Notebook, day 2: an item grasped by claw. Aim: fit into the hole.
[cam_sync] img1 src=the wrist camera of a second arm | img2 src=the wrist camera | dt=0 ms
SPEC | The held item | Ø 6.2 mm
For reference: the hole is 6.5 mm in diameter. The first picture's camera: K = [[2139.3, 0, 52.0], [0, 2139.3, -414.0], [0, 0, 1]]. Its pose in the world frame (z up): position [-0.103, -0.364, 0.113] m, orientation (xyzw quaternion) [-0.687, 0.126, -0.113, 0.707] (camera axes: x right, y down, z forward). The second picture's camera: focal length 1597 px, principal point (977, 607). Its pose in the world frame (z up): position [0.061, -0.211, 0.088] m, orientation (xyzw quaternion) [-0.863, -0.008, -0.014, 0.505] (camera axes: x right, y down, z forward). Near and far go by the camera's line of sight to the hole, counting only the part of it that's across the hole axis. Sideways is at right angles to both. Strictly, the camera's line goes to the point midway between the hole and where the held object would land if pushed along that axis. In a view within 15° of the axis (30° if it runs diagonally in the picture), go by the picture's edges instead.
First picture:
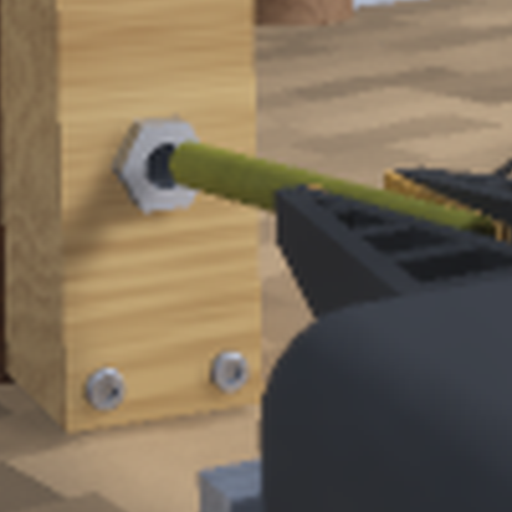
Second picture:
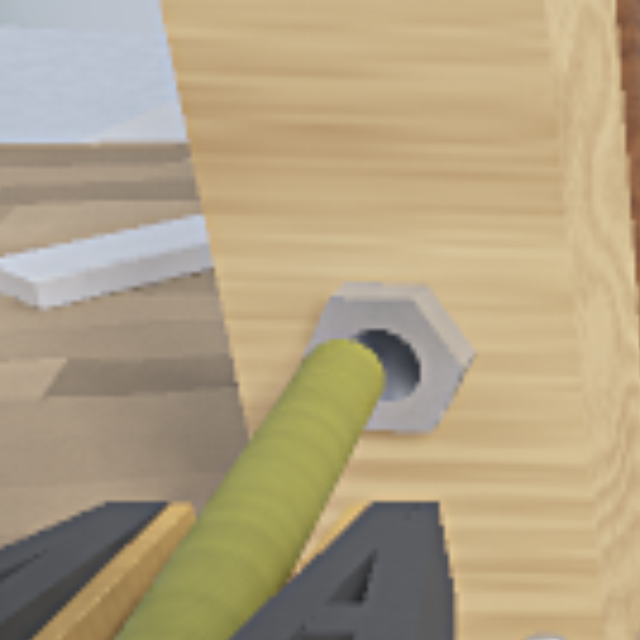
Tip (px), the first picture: (189, 164)
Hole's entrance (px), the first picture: (166, 166)
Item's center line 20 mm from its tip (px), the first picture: (272, 187)
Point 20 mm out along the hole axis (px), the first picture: (224, 200)
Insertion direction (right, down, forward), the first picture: [-0.33, 0.03, 0.94]
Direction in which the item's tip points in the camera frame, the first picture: [-0.48, 0.09, 0.87]
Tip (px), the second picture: (344, 376)
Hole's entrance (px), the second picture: (382, 365)
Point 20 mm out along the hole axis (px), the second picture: (294, 462)
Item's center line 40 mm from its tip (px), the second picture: (217, 592)
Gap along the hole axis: 8 mm
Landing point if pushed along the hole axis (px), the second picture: (377, 341)
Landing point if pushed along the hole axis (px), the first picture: (166, 151)
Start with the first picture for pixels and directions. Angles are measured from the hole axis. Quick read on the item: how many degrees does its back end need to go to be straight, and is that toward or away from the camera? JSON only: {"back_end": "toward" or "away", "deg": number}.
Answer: {"back_end": "toward", "deg": 6.4}
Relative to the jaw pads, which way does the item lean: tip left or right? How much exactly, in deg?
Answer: Left, 9.6 degrees
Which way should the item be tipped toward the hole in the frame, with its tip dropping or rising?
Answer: rising
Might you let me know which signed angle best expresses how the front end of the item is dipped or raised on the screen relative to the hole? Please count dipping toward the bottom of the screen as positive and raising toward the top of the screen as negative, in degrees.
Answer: +7.7°
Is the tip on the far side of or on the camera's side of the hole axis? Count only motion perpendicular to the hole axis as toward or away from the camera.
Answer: Camera's side
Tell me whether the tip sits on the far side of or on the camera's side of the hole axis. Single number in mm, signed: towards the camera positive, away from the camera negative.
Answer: 1
